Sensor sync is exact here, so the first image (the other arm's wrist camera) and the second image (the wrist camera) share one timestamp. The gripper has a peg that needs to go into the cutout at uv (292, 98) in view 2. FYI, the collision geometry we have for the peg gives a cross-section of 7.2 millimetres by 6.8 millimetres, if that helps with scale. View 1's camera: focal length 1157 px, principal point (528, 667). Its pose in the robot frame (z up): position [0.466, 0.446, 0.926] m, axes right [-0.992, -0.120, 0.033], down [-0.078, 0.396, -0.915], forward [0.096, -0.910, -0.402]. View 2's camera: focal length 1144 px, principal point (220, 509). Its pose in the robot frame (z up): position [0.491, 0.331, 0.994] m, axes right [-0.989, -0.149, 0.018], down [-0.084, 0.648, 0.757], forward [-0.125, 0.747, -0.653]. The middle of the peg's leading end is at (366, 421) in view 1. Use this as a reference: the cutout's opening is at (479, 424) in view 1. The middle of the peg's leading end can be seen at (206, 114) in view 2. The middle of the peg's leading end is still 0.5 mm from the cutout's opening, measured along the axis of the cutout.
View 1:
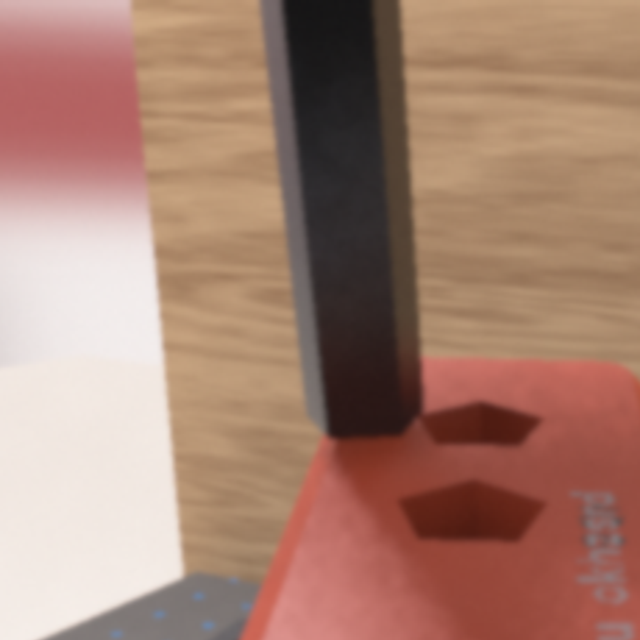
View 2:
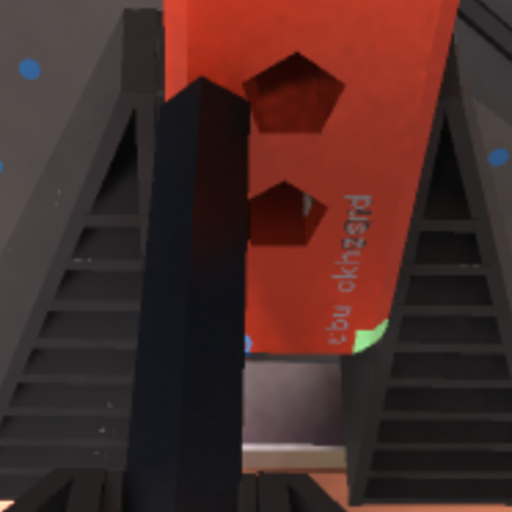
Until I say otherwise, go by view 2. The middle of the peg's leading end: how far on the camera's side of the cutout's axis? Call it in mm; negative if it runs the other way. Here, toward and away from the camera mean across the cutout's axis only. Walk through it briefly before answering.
View 2: leading end at (206, 114), cutout at (292, 98)
View 1: leading end at (366, 421), cutout at (479, 424)
Let g be the gap along the axis, d the offset away from view 2's camera, and s the offset to the right in view 2
s ≈ -6.8 mm
In view 2 it looks 0.7 mm out along the axis: 0.62 g + 0.78 d + 0.05 s = 0.7
In view 1 it looks 0.1 mm out along the axis: 0.93 g - 0.35 d + 0.01 s = 0.1
Solving: g = 0.5 mm, d = 0.9 mm
Answer: -0.9
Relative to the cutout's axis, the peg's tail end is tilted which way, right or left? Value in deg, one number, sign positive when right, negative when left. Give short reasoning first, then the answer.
Leading end at (206, 114)
30 mm back along its center line: (189, 415)
If it were straight, that would be at (205, 422)
The difference has a component of 15.8 px left
At about 15.42 px/mm, that's 15.8 / 15.42 = 1.0 mm
Its tail end leans asin(1.0 / 30) = 2° that way, so its leading end points right
Answer: -2
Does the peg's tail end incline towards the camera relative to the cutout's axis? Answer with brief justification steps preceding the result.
If it were straight, the peg would be seen about 39° from end-on
It's seen about 38° from end-on
Its tail end leans 39 - 38 = 1° towards the camera, so its leading end points away from the camera
Answer: Yes
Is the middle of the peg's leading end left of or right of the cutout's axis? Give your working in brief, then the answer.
Leading end at (206, 114), cutout at (292, 98)
Gap along the axis ≈ 0.5 mm
Pushed straight in, it lands at (206, 110)
Its miss has a component of 86.9 px left
Scale that way ≈ 12.72 px/mm
Offset = 86.9 / 12.72 = 6.8 mm
Answer: Left
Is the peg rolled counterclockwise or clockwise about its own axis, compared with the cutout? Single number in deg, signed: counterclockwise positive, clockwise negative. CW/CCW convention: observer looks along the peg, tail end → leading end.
6
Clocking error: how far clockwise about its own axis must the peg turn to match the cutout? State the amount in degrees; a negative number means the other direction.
6
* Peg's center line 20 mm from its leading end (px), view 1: (333, 43)
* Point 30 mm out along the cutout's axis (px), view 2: (311, 405)
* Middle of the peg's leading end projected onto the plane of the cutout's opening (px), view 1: (366, 429)
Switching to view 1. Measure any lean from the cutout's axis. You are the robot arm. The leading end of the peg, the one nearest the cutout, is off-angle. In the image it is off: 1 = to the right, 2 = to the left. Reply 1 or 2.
1
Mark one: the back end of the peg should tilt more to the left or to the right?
right
